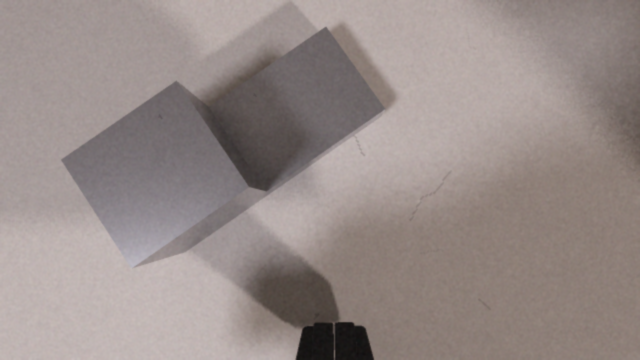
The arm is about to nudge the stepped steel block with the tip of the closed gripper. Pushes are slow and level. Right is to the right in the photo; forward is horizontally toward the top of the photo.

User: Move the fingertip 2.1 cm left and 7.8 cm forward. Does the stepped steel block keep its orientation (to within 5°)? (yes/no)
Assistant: no

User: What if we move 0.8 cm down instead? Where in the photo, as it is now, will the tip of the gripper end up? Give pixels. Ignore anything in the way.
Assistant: (334, 332)
